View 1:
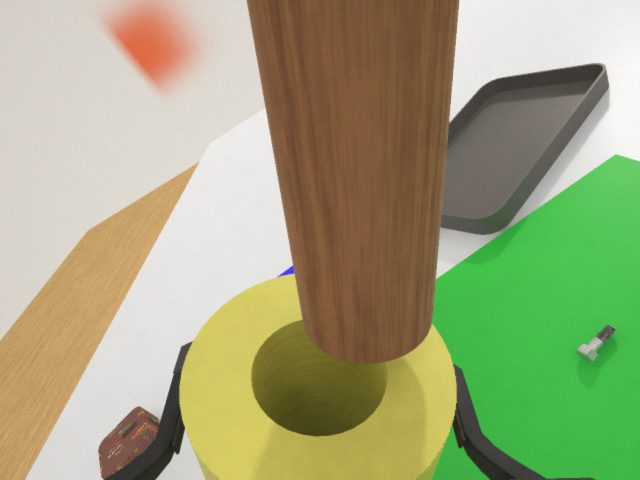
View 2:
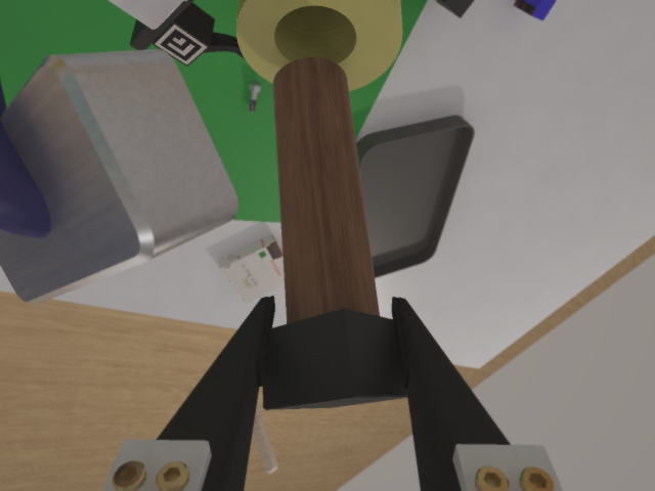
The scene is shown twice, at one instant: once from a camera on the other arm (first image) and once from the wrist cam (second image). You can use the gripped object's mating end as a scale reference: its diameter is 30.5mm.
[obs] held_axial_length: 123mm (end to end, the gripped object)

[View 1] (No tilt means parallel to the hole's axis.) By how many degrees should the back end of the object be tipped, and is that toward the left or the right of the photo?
6°, toward the right.
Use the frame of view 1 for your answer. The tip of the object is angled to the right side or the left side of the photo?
It is angled to the right side.
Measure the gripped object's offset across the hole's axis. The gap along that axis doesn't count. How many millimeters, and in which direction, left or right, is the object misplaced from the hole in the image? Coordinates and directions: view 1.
10 mm, right
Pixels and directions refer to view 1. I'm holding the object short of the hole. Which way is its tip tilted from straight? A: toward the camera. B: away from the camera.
A
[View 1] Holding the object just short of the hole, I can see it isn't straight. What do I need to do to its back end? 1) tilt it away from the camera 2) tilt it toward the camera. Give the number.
2
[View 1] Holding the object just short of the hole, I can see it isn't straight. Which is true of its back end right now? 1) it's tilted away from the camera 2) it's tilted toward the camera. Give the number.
1
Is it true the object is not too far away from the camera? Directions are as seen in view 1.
No
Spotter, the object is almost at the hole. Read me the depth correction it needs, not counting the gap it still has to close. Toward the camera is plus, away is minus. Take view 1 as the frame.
+10 mm
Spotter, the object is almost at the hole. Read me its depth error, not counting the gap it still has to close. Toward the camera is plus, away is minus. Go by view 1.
-10 mm
